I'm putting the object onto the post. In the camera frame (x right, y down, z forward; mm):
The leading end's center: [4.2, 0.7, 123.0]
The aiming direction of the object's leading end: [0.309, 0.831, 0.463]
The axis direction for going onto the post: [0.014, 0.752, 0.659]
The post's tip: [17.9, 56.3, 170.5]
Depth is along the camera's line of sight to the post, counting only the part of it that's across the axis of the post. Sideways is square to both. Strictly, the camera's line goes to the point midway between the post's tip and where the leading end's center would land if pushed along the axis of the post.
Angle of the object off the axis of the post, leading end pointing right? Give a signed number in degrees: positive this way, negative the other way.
18.3
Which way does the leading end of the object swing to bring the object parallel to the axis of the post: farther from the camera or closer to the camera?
farther
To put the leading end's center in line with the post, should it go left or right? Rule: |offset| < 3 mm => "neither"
right
